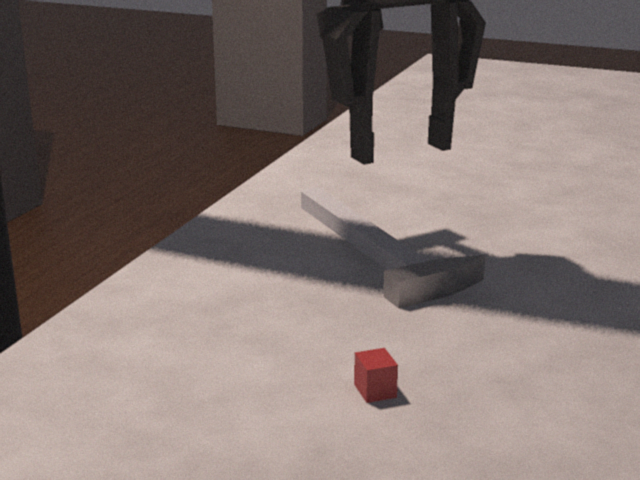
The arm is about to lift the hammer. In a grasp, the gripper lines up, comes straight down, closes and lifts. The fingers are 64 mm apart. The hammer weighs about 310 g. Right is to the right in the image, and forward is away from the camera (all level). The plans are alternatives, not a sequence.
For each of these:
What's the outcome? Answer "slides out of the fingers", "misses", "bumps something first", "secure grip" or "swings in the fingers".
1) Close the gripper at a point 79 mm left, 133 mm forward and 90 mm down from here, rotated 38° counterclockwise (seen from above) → slides out of the fingers
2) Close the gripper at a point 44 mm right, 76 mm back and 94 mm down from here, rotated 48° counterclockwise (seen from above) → bumps something first
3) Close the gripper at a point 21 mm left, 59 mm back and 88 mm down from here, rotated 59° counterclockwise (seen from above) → bumps something first
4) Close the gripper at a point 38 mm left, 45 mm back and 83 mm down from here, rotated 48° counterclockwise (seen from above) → misses
